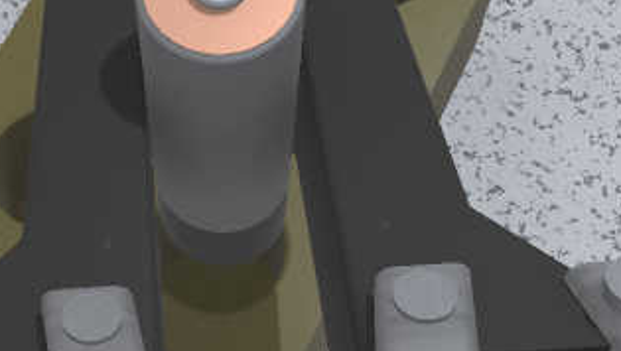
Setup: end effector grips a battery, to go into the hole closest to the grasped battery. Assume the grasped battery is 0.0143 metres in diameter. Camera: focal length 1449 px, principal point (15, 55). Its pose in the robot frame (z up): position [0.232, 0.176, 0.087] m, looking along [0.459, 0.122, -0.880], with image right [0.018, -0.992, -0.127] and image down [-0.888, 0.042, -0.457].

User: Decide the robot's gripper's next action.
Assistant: It's lined up and straight, so slide it straight in.

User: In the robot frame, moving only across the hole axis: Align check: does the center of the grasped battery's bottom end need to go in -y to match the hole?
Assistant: No

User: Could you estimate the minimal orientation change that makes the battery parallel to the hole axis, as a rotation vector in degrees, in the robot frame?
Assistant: [0, 0, 0]

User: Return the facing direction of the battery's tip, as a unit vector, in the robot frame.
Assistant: [-0.01, 0.00, -1.00]

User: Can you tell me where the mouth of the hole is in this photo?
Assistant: (216, 244)

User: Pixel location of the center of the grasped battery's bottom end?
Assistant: (222, 207)

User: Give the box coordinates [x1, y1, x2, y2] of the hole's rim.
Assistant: [147, 180, 286, 310]

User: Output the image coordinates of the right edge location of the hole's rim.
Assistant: (286, 244)

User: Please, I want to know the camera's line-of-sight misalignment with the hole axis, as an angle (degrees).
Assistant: 20 degrees

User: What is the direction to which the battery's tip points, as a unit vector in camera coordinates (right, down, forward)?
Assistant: [0.13, 0.46, 0.88]

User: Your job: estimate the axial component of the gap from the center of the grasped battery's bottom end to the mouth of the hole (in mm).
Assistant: 10.5 mm

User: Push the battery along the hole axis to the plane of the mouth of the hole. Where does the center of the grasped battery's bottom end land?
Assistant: (222, 239)

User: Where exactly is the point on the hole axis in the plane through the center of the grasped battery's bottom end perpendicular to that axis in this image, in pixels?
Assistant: (216, 212)

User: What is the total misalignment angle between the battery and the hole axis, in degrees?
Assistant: 0 degrees
